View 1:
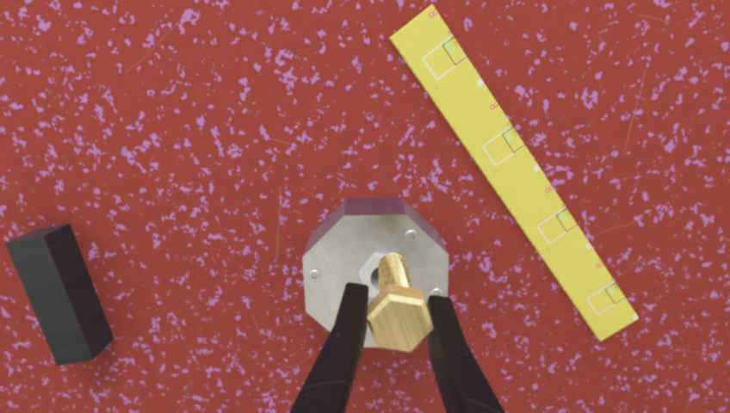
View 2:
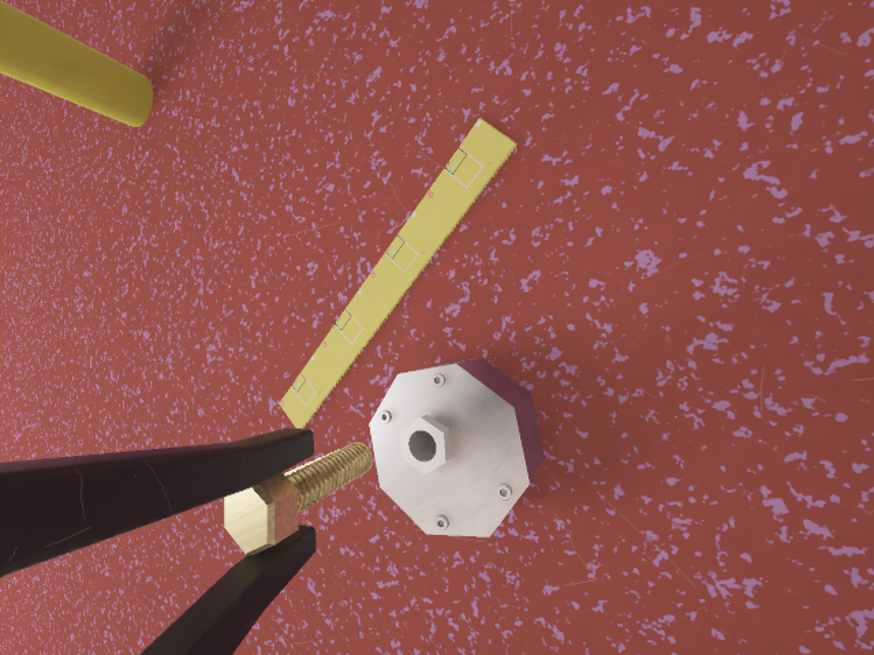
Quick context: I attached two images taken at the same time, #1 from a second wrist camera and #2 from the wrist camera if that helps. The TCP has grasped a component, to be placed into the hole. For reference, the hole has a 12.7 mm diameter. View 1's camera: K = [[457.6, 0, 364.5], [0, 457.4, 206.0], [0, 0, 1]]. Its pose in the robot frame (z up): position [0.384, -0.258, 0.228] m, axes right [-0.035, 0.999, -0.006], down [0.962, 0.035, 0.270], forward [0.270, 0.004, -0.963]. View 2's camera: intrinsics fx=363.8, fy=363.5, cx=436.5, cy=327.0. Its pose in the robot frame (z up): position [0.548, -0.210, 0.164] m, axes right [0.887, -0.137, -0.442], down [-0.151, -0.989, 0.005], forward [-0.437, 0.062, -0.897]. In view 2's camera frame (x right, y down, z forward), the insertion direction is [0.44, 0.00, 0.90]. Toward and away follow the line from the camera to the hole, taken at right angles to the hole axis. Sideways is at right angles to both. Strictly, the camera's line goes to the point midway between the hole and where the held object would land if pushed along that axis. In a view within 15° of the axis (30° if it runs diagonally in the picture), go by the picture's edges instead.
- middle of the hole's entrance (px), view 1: (384, 278)
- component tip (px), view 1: (392, 266)
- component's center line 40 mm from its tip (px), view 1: (399, 315)
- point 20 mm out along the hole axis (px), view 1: (386, 298)
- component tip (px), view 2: (360, 457)
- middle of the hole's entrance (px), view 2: (422, 446)
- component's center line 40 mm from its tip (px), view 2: (267, 505)
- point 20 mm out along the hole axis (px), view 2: (395, 462)
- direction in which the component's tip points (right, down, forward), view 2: [0.44, 0.00, 0.90]
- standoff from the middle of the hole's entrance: 20.3 mm
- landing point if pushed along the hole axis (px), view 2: (390, 441)
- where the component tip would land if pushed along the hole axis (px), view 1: (390, 248)
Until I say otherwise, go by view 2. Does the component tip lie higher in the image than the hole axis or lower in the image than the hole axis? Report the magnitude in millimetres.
higher, 7.7 mm
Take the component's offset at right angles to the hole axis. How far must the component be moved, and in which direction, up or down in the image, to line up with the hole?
7.7 mm down
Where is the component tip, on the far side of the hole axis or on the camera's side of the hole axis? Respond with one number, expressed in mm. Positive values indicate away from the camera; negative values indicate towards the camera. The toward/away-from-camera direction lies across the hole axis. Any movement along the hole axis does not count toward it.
+12.9
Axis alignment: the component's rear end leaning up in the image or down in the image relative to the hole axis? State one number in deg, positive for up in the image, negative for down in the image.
0
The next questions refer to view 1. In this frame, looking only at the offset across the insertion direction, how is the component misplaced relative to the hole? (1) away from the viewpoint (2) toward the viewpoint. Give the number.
2
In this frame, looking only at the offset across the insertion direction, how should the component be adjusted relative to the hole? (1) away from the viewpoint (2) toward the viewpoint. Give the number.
1
